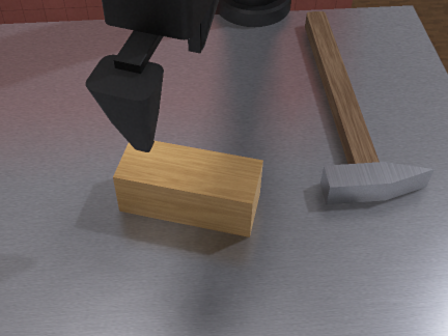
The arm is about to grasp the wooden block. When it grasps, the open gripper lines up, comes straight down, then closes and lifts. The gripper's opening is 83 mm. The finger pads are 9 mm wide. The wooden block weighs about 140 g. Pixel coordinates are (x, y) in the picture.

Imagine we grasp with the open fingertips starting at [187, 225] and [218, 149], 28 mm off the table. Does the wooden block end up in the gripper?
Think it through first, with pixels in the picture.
Way in: clear.
The fingers overlap it by 17 mm from their tips.
Width at the pads: 45 mm
Once gripped, the pads press on it head-on.
Weight: about 140 g
Center of mass: [189, 186], 13 mm horizontally from the middle of where it's gripped
The pads can hold that.
Answer: Yes
